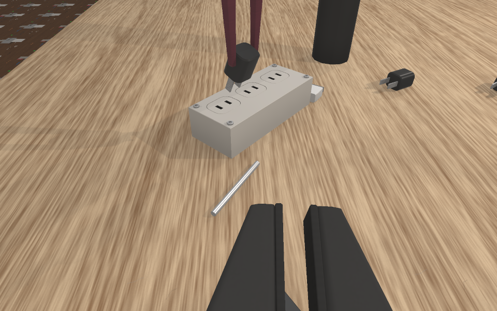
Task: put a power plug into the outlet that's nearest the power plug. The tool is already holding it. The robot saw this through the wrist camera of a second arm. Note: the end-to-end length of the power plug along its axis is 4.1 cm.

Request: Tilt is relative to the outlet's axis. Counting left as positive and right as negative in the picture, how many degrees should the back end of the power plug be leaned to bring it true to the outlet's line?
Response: 17°
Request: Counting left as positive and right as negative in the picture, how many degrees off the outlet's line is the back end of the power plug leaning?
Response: -17°
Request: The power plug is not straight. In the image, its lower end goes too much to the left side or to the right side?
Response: left
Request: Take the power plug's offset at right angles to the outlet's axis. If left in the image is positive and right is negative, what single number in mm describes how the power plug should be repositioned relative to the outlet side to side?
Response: +9.1 mm
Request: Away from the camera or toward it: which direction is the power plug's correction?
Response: Away from the camera.
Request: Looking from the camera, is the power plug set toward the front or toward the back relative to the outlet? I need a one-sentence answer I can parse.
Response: It is set toward the front.
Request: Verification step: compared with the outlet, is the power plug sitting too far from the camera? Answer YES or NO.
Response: NO
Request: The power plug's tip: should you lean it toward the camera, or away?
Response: toward
